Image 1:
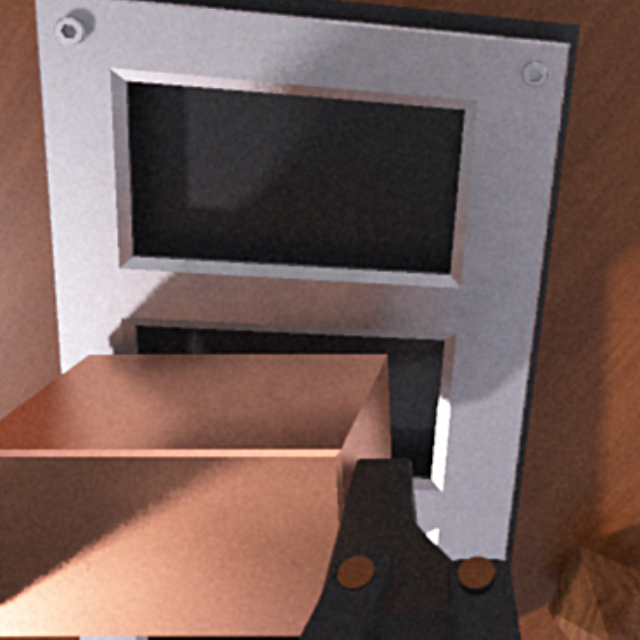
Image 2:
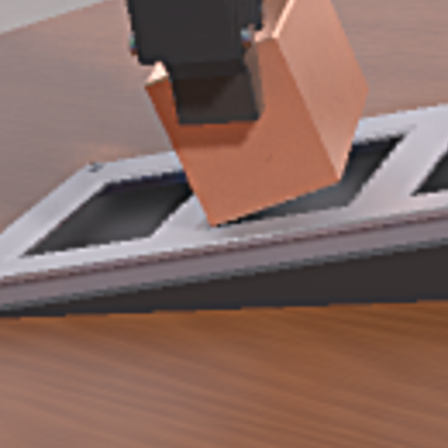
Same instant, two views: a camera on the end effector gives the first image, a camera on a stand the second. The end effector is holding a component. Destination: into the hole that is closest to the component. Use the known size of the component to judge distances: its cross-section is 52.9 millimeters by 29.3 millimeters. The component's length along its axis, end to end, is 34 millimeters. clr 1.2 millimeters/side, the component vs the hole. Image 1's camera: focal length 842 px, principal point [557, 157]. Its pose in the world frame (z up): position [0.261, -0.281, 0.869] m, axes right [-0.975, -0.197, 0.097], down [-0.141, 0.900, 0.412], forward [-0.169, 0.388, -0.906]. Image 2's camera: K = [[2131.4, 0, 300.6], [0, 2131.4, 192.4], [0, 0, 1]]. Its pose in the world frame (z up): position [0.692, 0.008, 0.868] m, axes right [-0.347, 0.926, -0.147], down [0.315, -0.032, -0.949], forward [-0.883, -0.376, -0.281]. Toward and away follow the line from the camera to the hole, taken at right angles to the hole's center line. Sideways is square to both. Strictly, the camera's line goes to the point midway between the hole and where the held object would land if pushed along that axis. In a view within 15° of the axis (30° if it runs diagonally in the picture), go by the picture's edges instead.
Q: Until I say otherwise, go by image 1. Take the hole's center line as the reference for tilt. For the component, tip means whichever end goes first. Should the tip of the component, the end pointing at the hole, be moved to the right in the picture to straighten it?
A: No

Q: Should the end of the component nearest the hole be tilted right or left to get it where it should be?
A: left

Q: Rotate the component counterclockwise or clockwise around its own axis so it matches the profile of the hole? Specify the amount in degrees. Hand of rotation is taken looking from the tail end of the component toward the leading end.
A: 6 degrees clockwise

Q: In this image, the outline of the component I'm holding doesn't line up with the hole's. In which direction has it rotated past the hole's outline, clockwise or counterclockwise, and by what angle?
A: Counterclockwise, 6°.

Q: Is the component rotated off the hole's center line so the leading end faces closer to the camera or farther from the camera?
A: Farther

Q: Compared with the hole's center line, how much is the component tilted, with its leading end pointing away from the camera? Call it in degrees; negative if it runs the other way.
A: 6
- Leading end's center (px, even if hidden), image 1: [244, 429]
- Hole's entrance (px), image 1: [291, 409]
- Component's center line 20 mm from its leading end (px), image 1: [198, 492]
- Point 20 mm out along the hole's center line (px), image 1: [268, 481]
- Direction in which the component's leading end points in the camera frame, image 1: [0.00, -0.18, 0.98]
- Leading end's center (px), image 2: [294, 156]
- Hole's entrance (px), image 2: [309, 175]
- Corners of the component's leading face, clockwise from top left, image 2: [255, 133], [367, 93], [338, 182], [215, 225]
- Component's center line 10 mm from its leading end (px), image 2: [275, 116]
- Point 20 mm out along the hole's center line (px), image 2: [287, 88]
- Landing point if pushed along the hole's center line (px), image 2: [301, 184]
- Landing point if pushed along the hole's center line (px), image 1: [252, 408]
